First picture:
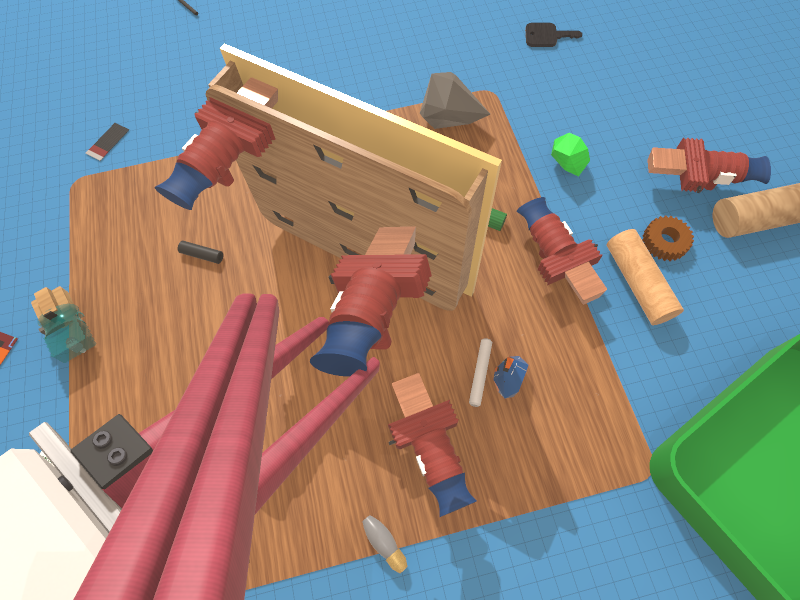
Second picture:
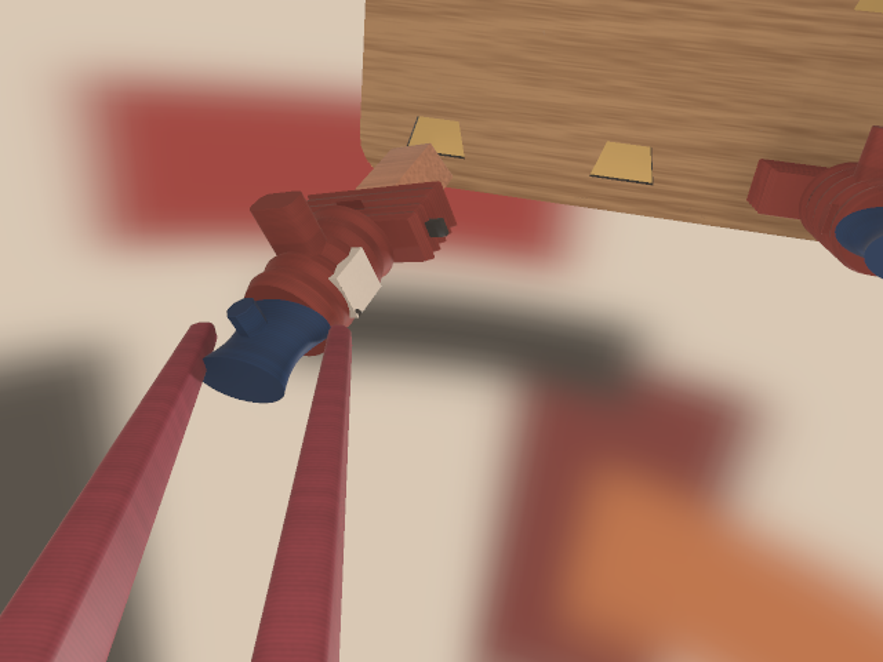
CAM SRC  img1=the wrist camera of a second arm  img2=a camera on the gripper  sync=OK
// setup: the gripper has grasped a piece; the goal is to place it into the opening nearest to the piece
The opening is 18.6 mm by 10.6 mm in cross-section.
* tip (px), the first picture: (400, 235)
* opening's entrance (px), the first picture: (425, 201)
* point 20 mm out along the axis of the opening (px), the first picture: (404, 232)
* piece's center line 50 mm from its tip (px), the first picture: (365, 307)
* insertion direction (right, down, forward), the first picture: [0.50, -0.80, 0.34]
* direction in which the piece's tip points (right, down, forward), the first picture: [0.28, -0.67, 0.69]
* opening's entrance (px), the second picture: (436, 137)
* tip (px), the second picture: (418, 162)
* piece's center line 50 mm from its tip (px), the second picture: (322, 278)
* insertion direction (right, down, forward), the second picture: [0.18, -0.43, 0.89]
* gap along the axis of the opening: 24 mm
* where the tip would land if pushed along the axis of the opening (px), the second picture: (435, 146)
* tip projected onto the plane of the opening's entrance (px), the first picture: (424, 197)
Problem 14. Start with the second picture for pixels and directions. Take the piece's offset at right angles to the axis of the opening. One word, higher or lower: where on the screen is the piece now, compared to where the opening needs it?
lower
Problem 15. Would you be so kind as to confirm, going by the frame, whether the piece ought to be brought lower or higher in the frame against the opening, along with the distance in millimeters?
Higher, 3 mm
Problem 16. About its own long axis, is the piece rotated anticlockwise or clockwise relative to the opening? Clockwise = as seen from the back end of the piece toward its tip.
anticlockwise
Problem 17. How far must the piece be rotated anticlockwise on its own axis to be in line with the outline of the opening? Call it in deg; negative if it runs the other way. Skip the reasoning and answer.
-21
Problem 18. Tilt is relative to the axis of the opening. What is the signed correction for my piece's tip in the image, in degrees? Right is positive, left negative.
-14°
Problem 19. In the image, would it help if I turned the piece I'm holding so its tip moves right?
No
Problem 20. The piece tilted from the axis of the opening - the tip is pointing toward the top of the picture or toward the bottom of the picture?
up
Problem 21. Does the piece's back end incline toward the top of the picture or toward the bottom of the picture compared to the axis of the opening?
down
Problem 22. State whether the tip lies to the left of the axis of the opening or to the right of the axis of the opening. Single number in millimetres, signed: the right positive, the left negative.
0
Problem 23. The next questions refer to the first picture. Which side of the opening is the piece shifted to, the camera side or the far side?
The camera side, 3 mm.
